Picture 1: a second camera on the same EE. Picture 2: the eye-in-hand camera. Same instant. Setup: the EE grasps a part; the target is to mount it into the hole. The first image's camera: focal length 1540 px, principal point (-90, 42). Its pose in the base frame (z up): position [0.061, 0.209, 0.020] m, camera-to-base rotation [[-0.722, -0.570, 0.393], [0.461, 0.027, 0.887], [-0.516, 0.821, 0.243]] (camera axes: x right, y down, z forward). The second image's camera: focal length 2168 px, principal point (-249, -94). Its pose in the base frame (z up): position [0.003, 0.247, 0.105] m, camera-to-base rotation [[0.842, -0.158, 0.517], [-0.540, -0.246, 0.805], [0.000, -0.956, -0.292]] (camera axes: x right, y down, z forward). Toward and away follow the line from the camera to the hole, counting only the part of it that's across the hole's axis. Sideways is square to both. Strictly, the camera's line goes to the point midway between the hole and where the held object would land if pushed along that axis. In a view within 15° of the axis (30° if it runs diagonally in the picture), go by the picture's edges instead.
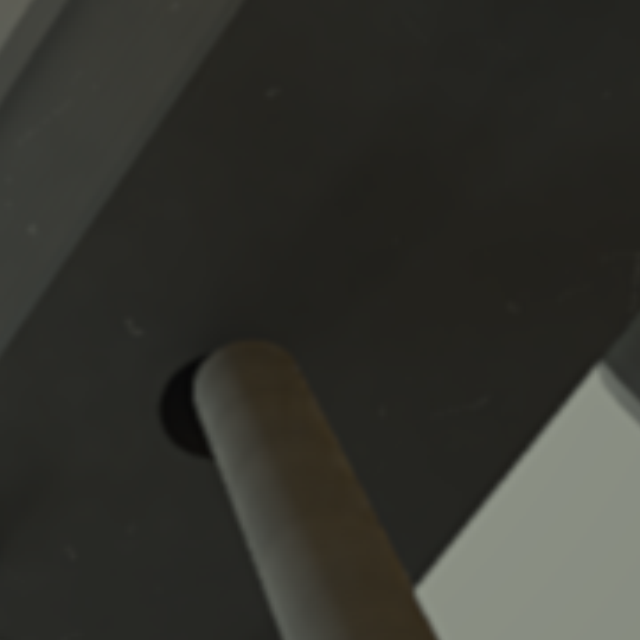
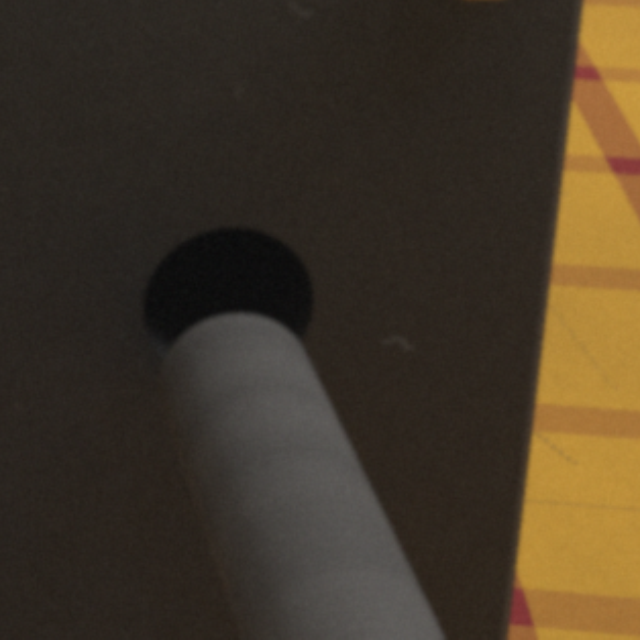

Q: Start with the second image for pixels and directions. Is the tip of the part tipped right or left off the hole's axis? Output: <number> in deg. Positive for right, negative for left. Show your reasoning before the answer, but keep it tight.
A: Tip at (234, 381)
10 mm back along its center line: (282, 499)
If it were straight, that would be at (283, 497)
The difference has a component of 1.0 px left
At about 23.14 px/mm, that's 1.0 / 23.14 = 0.0 mm
Its rear end leans asin(0.0 / 10) = 0° that way
Answer: 0

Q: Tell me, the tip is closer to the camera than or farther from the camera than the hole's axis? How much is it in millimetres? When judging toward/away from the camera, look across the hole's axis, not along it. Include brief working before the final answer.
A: The second image: tip at (234, 381), hole at (228, 305)
The first image: tip at (248, 388), hole at (218, 407)
Let g be the gap along the axis, d the offset away from the second image's camera, and s the offset to the right in the second image
s ≈ -1.2 mm
In the second image it looks 3.4 mm out along the axis: 0.5 g + 0.87 d + 0.01 s = 3.4
In the first image it looks -0.5 mm out along the axis: 0.53 g - 0.75 d - 0.4 s = -0.5
Solving: g = 2.0 mm, d = 2.7 mm
Answer: farther, 2.7 mm

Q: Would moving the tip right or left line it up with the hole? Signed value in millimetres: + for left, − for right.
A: -1.2

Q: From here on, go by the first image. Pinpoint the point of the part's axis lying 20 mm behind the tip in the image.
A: (327, 567)

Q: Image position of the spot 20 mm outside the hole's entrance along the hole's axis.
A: (286, 586)

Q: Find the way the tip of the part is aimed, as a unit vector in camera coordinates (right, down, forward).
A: [-0.01, -0.28, 0.96]

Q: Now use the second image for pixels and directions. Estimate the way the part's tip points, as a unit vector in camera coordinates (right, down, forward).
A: [0.00, -0.30, 0.95]

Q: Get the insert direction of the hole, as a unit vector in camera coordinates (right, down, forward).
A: [0.00, -0.29, 0.96]

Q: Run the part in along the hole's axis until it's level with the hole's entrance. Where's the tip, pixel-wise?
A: (225, 360)

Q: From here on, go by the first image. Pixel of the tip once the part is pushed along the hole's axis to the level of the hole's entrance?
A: (242, 373)
